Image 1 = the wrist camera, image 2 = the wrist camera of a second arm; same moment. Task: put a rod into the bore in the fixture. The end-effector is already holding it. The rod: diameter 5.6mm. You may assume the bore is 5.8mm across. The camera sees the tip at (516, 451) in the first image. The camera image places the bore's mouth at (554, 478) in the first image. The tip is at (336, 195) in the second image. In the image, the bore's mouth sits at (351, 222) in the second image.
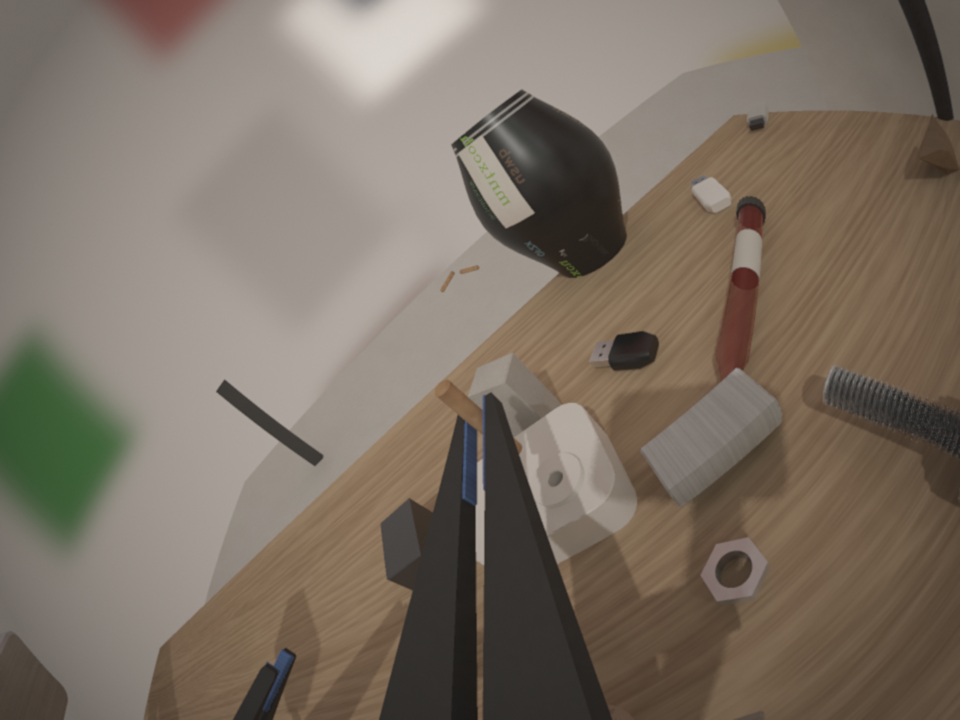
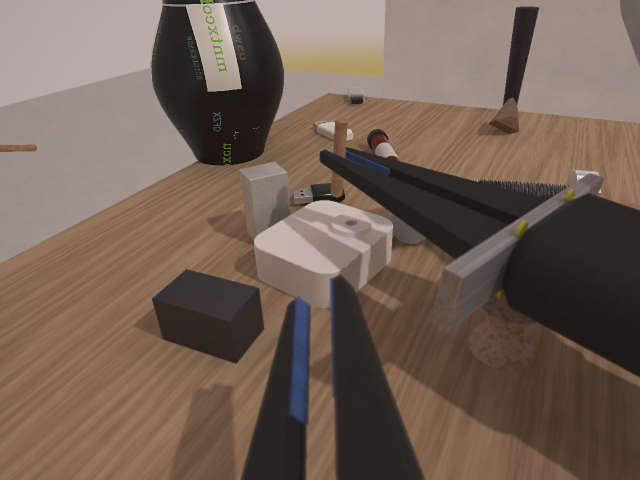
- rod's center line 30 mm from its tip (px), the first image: (455, 399)
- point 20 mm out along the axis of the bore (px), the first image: (519, 448)
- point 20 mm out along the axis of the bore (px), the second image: (351, 184)
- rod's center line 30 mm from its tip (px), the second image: (340, 133)
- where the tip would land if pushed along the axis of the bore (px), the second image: (336, 222)
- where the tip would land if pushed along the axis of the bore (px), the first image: (541, 472)
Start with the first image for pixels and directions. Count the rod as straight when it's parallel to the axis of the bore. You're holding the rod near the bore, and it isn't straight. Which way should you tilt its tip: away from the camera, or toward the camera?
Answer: toward
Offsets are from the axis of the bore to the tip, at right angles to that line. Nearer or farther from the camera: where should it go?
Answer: nearer
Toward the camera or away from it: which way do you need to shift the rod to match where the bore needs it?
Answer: Toward
